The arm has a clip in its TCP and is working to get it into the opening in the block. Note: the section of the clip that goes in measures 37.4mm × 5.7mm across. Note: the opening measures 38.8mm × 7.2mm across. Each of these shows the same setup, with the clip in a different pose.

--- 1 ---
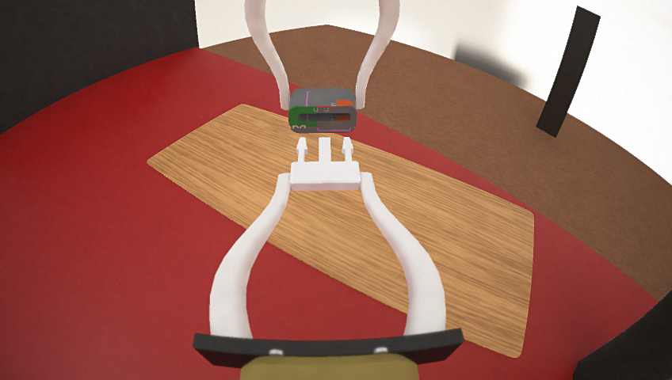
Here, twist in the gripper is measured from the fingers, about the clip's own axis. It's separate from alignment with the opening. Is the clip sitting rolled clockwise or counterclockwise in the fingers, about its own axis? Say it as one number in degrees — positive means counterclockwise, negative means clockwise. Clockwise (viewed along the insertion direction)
0
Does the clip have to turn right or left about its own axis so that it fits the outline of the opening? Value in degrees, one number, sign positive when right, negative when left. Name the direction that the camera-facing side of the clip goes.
0
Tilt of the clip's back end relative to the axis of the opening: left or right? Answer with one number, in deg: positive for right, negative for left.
0
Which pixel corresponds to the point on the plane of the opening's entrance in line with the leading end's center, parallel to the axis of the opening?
(324, 117)

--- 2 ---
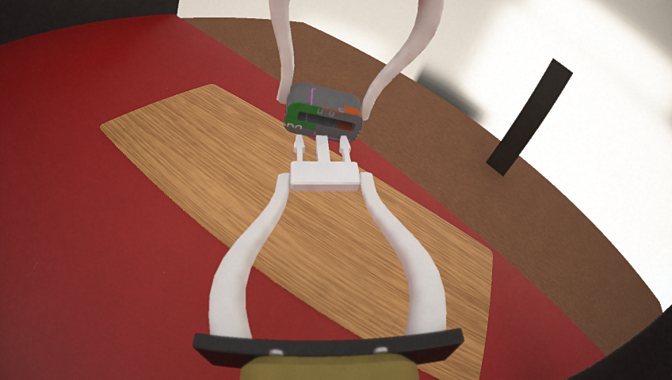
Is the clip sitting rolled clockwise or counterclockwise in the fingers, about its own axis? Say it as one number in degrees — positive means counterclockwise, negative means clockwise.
-7
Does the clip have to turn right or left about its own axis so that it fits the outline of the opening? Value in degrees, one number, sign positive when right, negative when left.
9
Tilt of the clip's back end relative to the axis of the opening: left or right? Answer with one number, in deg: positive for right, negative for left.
4
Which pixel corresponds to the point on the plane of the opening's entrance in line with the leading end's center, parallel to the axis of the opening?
(321, 134)

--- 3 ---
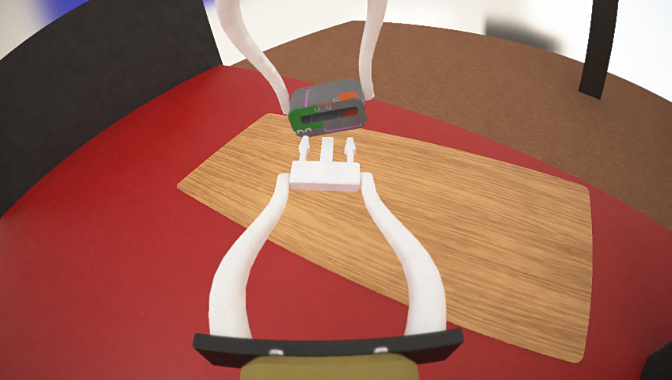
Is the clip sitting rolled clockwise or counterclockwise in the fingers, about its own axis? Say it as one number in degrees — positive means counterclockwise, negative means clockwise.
0
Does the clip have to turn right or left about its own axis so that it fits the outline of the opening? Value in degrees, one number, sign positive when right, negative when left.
-13
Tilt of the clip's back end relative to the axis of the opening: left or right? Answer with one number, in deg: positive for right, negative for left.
-3
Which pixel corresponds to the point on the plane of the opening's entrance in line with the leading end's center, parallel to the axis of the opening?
(327, 132)

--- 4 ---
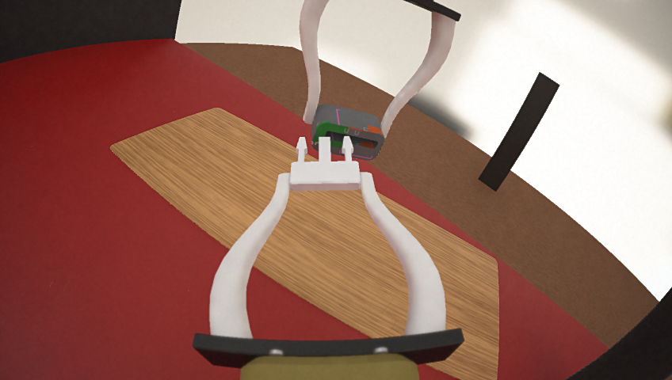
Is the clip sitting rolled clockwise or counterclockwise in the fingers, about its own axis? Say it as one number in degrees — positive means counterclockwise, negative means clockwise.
0
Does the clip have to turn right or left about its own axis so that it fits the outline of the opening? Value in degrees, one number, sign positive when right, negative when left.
16
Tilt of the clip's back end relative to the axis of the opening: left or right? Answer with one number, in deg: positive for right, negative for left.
-3
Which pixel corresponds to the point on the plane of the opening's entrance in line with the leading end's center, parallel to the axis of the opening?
(324, 134)

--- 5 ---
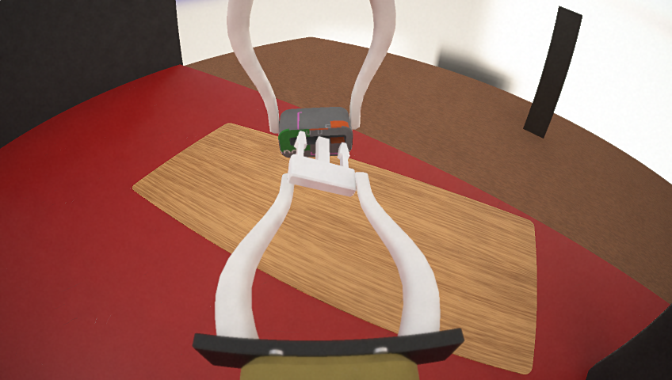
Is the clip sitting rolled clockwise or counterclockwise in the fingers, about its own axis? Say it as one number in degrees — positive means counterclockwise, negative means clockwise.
-21
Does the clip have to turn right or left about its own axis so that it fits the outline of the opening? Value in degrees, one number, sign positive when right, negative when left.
-21
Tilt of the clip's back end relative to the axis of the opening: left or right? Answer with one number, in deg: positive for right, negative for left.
-3
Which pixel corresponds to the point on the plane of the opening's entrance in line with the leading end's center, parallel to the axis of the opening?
(322, 138)

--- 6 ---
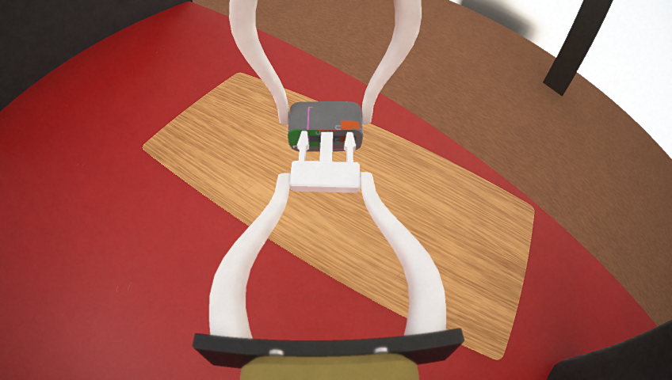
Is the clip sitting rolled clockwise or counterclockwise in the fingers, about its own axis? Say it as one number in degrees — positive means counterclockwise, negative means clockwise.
0
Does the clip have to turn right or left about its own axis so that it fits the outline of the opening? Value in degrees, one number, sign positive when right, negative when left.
0
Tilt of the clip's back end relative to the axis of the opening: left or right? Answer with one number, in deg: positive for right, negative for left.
-2
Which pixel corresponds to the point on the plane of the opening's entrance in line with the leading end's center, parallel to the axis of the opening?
(327, 133)

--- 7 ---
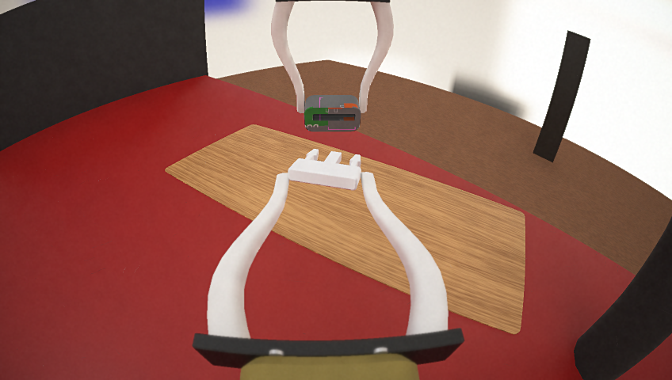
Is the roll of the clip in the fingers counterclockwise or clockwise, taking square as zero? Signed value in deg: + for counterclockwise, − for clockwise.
-4
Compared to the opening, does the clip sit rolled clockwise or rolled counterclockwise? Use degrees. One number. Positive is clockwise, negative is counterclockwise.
1
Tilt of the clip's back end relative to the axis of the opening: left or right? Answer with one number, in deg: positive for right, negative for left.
-13
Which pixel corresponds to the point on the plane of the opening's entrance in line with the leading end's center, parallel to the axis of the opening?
(333, 110)
